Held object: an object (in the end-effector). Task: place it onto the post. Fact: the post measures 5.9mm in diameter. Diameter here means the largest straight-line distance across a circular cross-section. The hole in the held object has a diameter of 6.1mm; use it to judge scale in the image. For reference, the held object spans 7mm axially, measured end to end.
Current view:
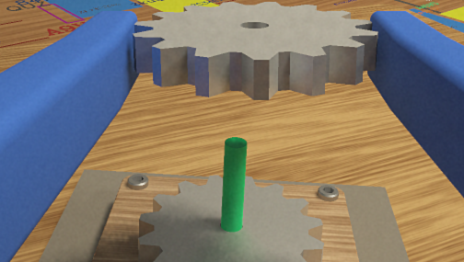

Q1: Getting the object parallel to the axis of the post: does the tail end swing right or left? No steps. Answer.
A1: right
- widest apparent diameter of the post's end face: 23 px
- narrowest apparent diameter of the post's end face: 11 px
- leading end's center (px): (254, 58)
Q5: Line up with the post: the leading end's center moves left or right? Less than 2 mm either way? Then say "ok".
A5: left
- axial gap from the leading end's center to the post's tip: 31.1 mm
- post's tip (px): (235, 142)
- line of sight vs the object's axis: 74 degrees
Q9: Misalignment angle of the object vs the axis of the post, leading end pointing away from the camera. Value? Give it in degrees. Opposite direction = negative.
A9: -5
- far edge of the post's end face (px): (236, 137)
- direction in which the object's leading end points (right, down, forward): [0.00, 0.96, 0.27]
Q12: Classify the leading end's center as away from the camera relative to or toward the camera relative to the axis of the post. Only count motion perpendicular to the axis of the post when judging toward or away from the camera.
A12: toward
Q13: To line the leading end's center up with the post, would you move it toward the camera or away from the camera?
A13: away
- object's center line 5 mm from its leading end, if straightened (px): (255, 36)
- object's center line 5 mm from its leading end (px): (254, 35)
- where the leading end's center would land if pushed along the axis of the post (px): (246, 184)
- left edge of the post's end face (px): (224, 141)
